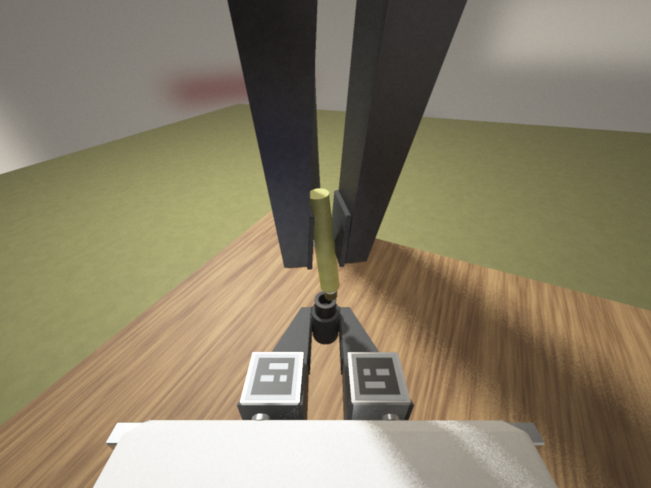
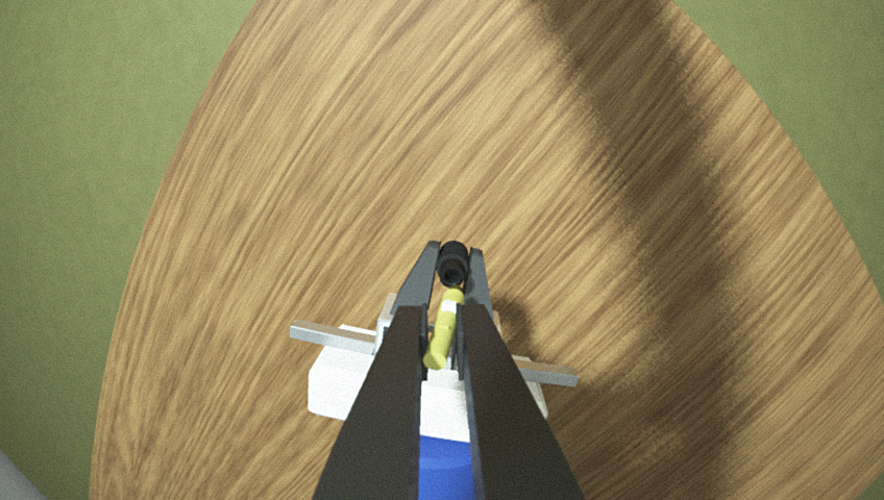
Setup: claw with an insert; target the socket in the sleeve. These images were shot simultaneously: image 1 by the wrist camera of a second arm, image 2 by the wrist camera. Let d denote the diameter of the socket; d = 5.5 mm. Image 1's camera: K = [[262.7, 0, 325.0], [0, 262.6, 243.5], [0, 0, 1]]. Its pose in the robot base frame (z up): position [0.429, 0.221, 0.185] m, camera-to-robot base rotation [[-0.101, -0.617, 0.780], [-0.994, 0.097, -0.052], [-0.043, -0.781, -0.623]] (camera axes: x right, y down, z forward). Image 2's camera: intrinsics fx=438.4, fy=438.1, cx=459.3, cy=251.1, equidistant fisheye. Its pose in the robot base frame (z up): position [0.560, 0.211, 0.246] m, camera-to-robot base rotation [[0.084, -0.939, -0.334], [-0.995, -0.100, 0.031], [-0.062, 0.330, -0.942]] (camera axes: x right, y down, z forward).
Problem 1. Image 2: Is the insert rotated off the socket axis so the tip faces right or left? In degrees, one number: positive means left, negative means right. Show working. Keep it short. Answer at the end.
Tip at [456, 290]
30 mm back along its center line: [443, 333]
If it were straight, that would be at [453, 333]
The difference has a component of 10.1 px left
At about 3.44 px/mm, that's 10.1 / 3.44 = 2.9 mm
Its back end leans asin(2.9 / 30) = 6° that way, so its tip points right
So: -6
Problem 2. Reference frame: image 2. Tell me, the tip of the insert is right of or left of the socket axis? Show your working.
Tip at [456, 290], socket at [451, 276]
Gap along the axis ≈ 5.2 mm
Pushed straight in, it lands at [456, 284]
Its miss has a component of 5.3 px right
Scale that way ≈ 2.76 px/mm
Offset = 5.3 / 2.76 = 1.9 mm
So: right
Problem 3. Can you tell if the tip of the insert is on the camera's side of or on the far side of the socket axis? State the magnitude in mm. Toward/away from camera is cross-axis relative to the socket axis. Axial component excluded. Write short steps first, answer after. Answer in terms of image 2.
Image 2: tip at [456, 290], socket at [451, 276]
Image 1: tip at [331, 295], socket at [325, 299]
Let g be the gap along the axis, d the offset away from image 2's camera, and s the offset to the right in image 2
s ≈ 1.9 mm
In image 2 it looks 4.7 mm out along the axis: 0.39 g + 0.92 d - 0.01 s = 4.7
In image 1 it looks 1.3 mm out along the axis: 0.64 g - 0.77 d + 0.08 s = 1.3
Solving: g = 5.3 mm, d = 2.9 mm
So: 2.9 mm to the far side
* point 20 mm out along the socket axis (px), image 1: [325, 263]
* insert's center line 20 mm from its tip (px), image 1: [326, 258]
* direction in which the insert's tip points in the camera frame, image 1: [0.10, 0.77, 0.64]
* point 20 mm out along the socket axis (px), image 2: [449, 301]
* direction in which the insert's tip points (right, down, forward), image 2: [0.12, -0.34, 0.93]
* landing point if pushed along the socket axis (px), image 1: [331, 304]
